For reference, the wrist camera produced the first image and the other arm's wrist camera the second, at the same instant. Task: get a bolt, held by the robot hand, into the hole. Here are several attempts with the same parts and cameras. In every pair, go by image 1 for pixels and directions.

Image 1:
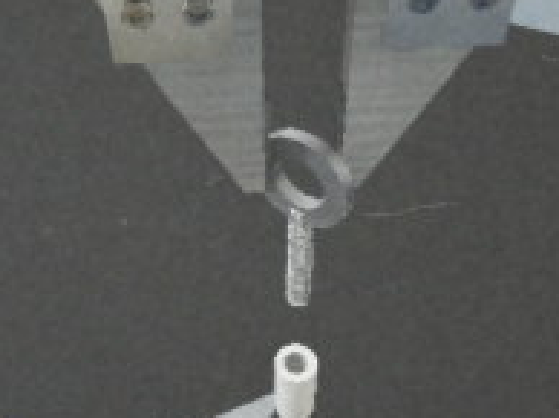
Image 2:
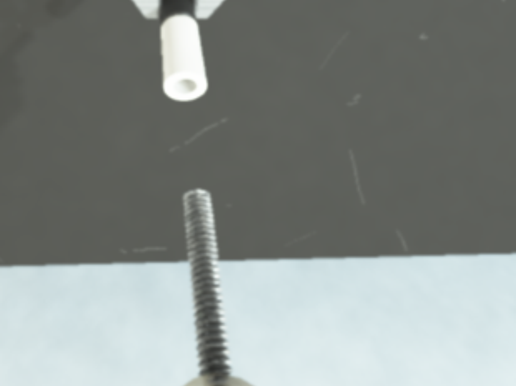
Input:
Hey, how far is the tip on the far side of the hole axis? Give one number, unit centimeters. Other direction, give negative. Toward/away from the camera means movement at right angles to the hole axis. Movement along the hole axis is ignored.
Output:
0.00
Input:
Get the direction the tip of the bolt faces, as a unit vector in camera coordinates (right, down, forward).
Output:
[0.05, 0.71, 0.70]
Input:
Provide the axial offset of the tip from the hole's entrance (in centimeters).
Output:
2.61 cm

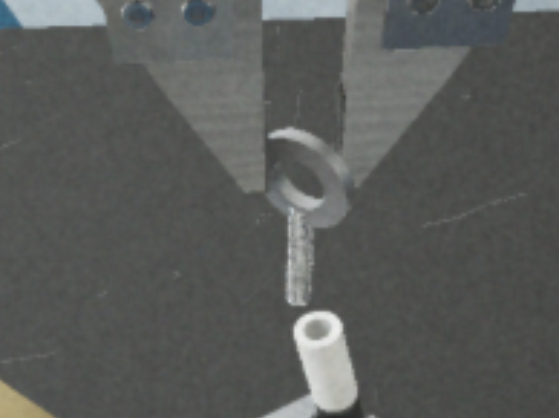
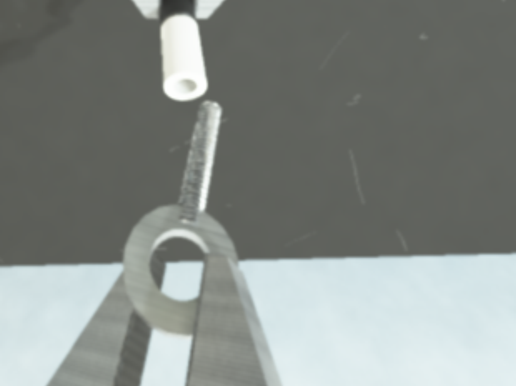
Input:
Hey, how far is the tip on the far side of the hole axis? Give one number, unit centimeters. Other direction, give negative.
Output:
0.64
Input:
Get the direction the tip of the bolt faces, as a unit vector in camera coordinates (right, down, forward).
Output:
[0.05, 0.71, 0.70]
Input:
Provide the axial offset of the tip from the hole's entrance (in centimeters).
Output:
0.39 cm

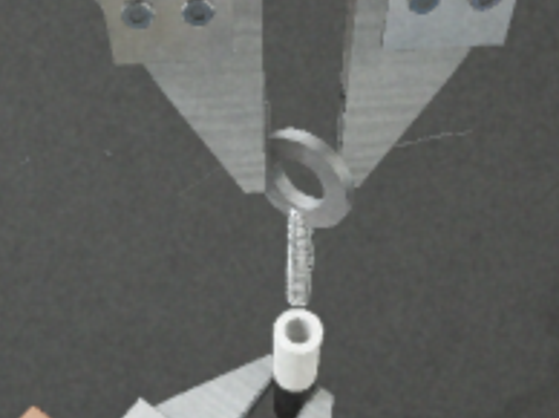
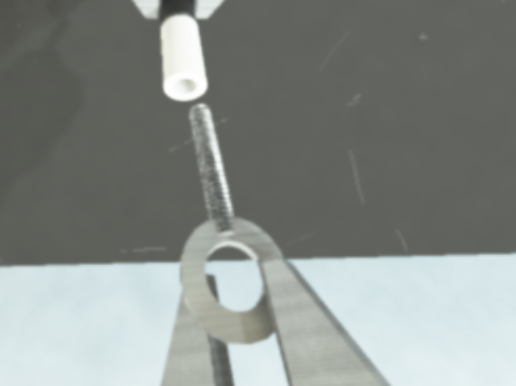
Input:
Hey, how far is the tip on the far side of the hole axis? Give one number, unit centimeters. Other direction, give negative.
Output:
0.64
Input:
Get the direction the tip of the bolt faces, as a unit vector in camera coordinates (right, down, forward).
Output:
[0.05, 0.71, 0.70]
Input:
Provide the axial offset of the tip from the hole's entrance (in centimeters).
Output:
0.27 cm
